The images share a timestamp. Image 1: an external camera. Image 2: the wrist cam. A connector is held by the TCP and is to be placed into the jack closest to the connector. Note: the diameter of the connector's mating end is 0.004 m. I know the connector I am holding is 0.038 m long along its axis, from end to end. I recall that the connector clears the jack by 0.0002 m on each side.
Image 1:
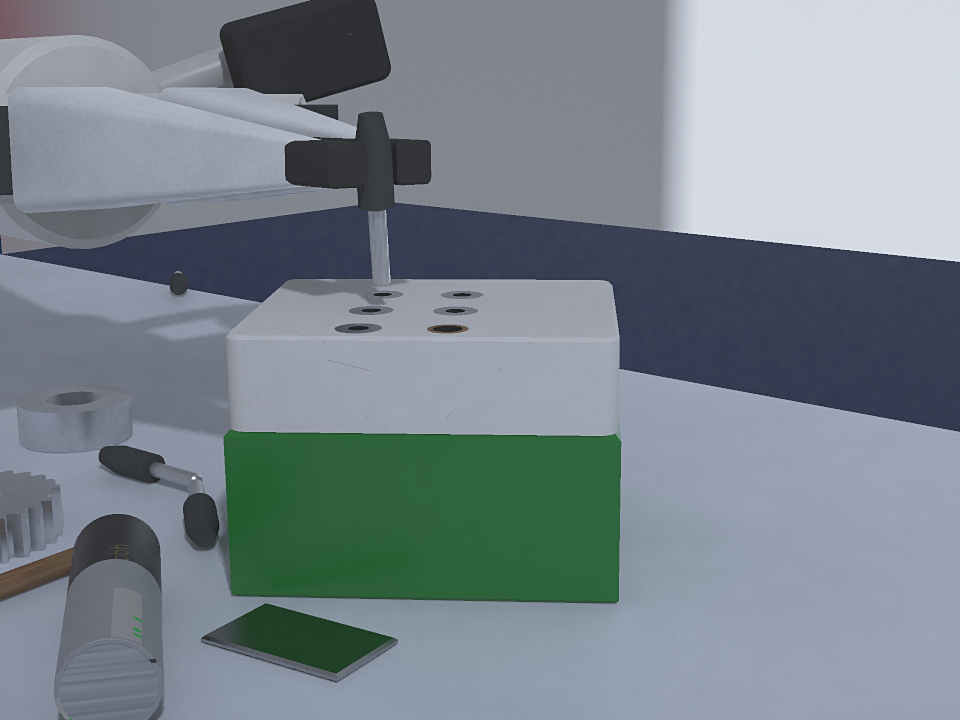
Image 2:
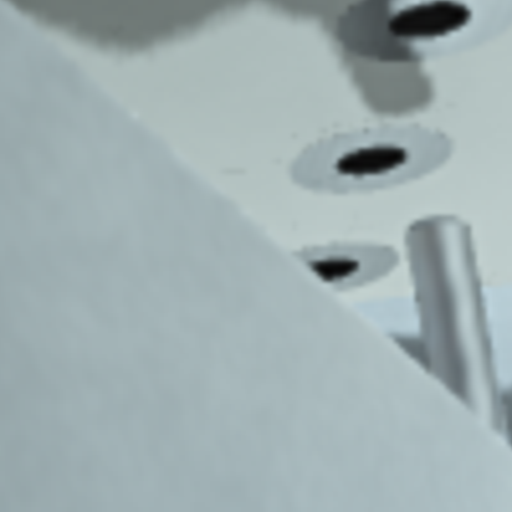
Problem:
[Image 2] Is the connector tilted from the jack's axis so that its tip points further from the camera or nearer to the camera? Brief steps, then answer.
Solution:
If it were straight, the connector would be seen about 71° from end-on
It's seen about 77° from end-on
Its tail end leans 77 - 71 = 6° further from the camera, so its tip points nearer to the camera
So: nearer
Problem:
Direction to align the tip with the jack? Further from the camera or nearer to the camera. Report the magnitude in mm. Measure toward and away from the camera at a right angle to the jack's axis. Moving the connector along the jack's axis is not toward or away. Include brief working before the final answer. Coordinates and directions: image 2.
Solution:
Image 2: tip at [435, 221], jack at [371, 160]
Image 1: tip at [381, 284], jack at [371, 310]
Let g be the gap along the axis, d the offset away from image 2's camera, and s the offset to the right in image 2
s ≈ 2.8 mm
In image 2 it looks 4.2 mm out along the axis: 0.93 g + 0.36 d = 4.2
In image 1 it looks 5.7 mm out along the axis: 0.98 g - 0.2 d + 0.02 s = 5.7
Solving: g = 5.3 mm, d = -2.1 mm
So: further, 2.1 mm
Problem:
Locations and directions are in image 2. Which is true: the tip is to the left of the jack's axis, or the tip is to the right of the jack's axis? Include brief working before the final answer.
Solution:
Tip at [435, 221], jack at [371, 160]
Gap along the axis ≈ 5.3 mm
Pushed straight in, it lands at [415, 138]
Its miss has a component of 47.4 px to the right
Scale that way ≈ 16.67 px/mm
Offset = 47.4 / 16.67 = 2.8 mm
So: right
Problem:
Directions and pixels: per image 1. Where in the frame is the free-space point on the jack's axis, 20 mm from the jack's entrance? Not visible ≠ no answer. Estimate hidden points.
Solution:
[368, 221]
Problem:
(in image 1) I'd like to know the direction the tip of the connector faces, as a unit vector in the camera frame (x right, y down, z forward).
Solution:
[0.04, 0.94, 0.34]
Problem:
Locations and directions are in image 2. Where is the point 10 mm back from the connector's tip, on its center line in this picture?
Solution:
[465, 385]
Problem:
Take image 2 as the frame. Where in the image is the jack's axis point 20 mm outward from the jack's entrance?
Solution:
[447, 472]
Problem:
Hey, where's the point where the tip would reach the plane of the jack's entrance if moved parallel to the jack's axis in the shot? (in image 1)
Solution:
[382, 308]
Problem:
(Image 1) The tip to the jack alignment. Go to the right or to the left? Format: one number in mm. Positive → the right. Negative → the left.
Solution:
-2.6
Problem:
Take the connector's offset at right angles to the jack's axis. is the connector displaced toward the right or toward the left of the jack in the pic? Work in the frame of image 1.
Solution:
toward the right
